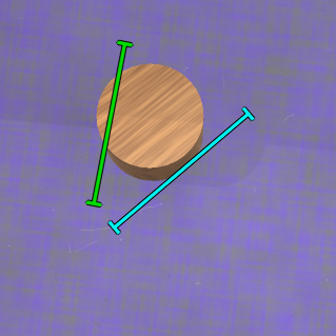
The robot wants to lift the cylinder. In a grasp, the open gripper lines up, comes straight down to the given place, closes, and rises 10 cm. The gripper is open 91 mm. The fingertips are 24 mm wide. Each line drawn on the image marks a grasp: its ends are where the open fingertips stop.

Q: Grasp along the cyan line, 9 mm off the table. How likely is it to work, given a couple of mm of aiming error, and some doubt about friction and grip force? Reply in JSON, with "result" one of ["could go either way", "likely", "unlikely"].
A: {"result": "unlikely"}
